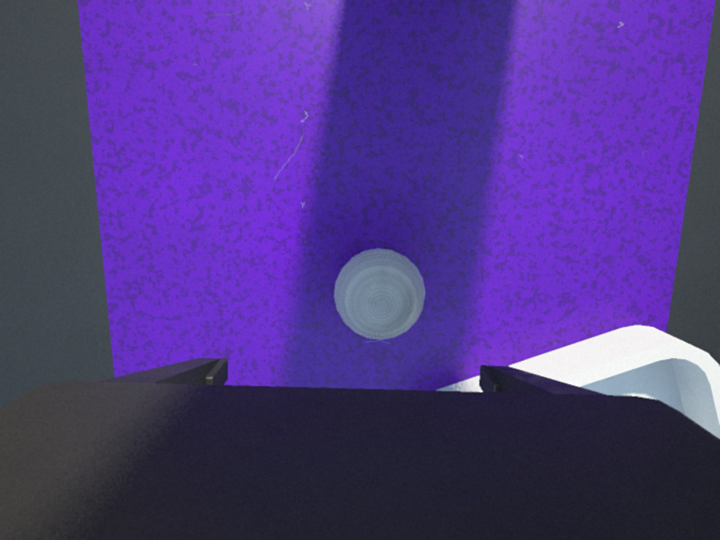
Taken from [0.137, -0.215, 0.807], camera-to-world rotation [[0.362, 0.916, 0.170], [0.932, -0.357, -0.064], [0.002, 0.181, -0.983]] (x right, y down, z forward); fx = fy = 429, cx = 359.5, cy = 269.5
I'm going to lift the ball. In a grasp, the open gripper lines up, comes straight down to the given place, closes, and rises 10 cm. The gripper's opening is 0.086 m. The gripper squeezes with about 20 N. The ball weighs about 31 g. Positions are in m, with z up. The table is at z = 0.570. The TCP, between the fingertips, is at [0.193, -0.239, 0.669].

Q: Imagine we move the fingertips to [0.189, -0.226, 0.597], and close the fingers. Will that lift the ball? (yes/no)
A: yes
